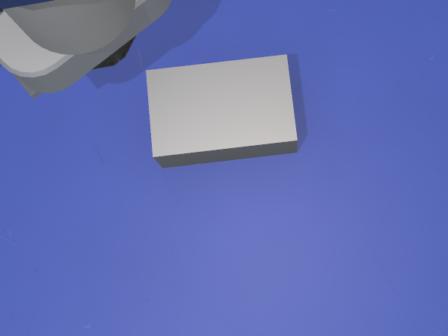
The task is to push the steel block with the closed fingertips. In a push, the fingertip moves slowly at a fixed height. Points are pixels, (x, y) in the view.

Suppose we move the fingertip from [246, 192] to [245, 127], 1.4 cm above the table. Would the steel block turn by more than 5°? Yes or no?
Yes
